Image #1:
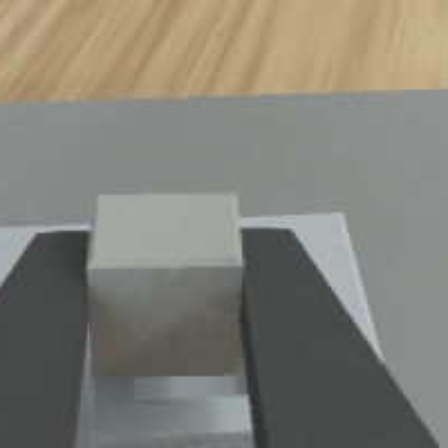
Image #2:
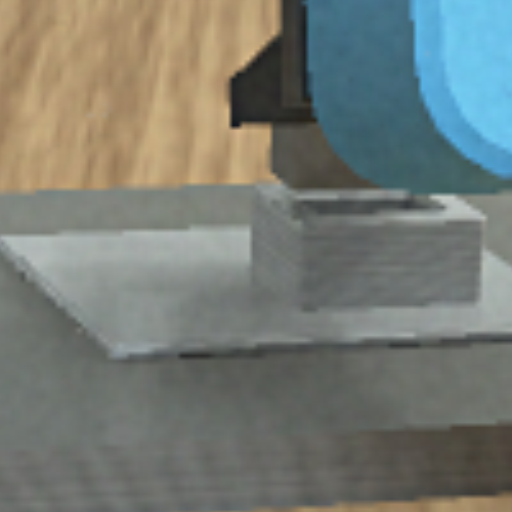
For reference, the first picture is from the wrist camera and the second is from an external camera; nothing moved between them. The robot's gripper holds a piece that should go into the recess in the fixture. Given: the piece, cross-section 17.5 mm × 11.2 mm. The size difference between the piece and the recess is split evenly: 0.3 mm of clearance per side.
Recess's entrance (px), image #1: (203, 350)
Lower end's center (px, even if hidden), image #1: (163, 340)
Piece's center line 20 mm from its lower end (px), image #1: (165, 226)
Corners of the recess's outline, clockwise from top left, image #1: (132, 315), (266, 308), (278, 387), (133, 396)
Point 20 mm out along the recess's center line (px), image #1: (206, 239)
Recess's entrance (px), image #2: (369, 201)
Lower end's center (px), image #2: (338, 182)
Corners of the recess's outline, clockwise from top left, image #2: (295, 193), (412, 188), (443, 209), (324, 213)
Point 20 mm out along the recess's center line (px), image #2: (377, 65)
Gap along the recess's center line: 3.0 mm
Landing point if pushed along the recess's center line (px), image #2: (337, 203)
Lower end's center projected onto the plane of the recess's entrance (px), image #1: (163, 356)

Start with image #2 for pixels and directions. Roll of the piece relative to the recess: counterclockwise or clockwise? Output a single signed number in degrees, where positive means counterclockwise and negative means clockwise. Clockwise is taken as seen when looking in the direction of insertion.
-2.1

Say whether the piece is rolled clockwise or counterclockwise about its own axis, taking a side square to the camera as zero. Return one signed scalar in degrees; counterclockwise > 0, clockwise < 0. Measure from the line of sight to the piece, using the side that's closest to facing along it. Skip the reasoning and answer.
19.7

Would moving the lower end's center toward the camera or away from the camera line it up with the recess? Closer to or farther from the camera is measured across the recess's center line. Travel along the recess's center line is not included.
Away

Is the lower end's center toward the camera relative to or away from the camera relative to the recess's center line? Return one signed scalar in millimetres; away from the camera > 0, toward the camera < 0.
-2.4

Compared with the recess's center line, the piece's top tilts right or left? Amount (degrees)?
Right, 0.4°
